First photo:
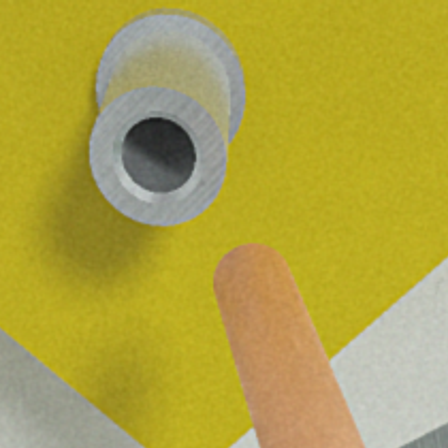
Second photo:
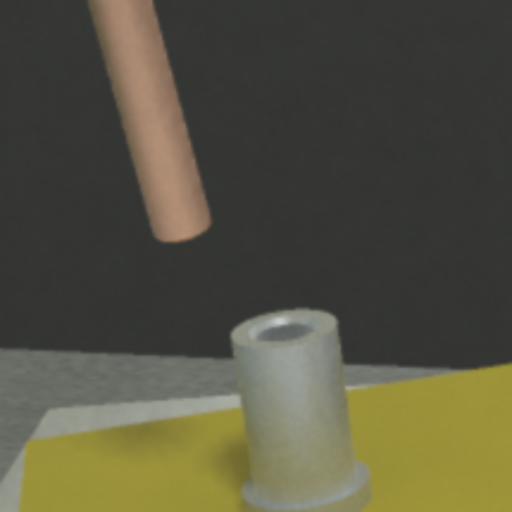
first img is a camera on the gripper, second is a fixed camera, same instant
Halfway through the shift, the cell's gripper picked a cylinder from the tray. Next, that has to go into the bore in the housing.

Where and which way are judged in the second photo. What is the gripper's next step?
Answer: Tilt the cylinder's back end 6° right and 6° away from the camera, pivoting on its tip. Move the cylinder 13.2 mm right and 3.1 mm away from the camera. Then slide it straight in.
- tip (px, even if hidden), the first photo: (251, 280)
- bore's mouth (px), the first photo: (158, 158)
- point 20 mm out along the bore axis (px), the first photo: (146, 217)
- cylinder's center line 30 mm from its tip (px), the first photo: (295, 403)
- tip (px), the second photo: (183, 229)
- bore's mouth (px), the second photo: (284, 328)
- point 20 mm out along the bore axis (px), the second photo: (267, 212)
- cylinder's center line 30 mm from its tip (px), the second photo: (135, 55)
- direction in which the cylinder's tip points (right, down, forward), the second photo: [0.13, 0.89, 0.43]
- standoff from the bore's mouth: 20.2 mm
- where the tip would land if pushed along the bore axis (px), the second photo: (201, 348)
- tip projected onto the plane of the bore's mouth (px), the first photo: (252, 216)
